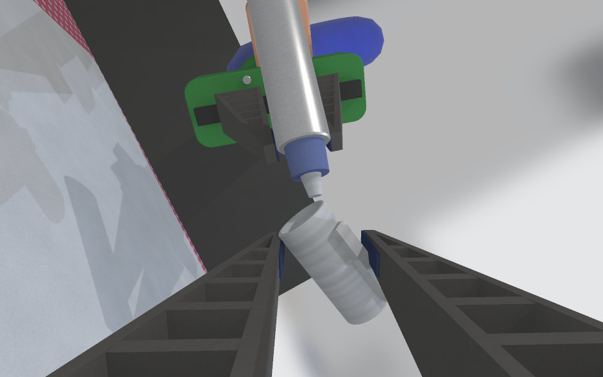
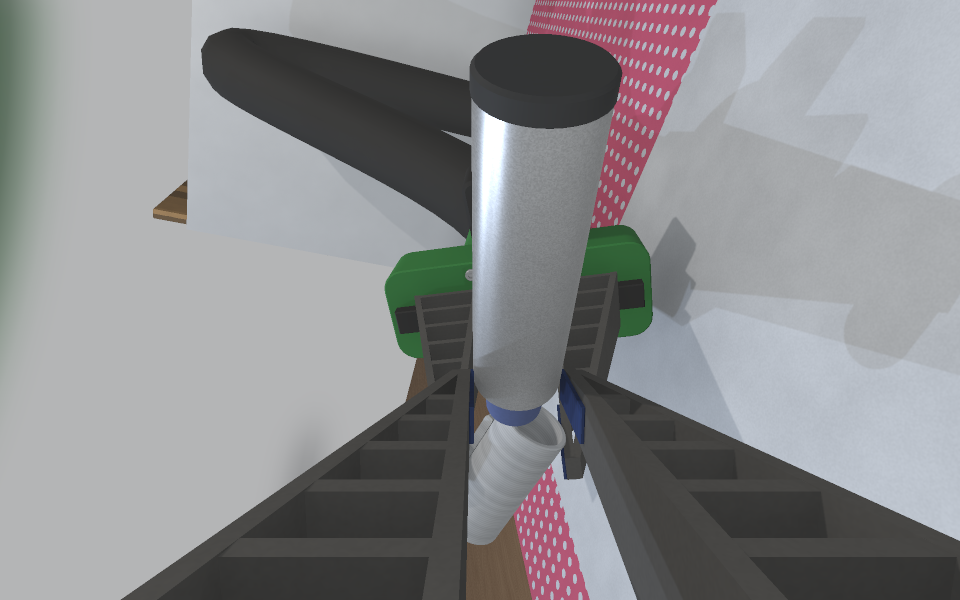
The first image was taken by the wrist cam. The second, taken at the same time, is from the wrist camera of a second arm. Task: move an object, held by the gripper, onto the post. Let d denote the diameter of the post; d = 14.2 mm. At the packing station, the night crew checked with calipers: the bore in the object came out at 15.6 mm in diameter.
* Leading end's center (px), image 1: [300, 217]
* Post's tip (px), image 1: [315, 196]
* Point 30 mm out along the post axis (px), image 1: [335, 289]
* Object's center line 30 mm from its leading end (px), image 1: [355, 288]
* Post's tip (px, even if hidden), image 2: [512, 418]
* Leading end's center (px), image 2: [535, 422]
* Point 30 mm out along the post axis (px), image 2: [507, 473]
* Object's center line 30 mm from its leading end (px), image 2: [481, 500]
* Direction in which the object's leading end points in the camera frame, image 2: [0.45, -0.80, -0.39]
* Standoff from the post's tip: 6.5 mm
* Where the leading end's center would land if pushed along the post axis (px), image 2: [537, 408]
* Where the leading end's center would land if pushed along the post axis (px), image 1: [296, 198]
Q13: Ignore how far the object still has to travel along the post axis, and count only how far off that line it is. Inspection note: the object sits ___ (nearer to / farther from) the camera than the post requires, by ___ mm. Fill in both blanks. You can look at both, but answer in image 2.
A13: Farther from, 3.7 mm
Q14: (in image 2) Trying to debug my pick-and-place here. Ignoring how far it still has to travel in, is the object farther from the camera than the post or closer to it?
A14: Farther
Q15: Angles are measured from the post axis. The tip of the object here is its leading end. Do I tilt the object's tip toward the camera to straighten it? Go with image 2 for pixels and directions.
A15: Yes.
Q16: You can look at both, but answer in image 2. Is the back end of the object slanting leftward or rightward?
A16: It slants leftward.
